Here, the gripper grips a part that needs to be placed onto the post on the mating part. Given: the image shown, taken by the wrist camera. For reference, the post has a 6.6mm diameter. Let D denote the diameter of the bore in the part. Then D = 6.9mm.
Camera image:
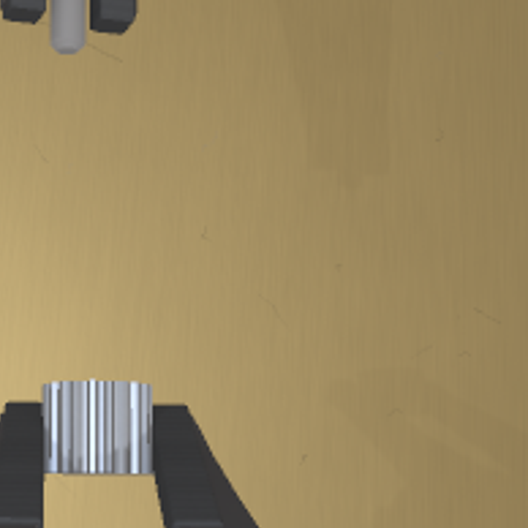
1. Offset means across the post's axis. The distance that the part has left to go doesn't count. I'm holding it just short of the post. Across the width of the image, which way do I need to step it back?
To the left.
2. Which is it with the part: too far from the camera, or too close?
Too close to the camera, 2.5 mm.
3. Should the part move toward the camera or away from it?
away
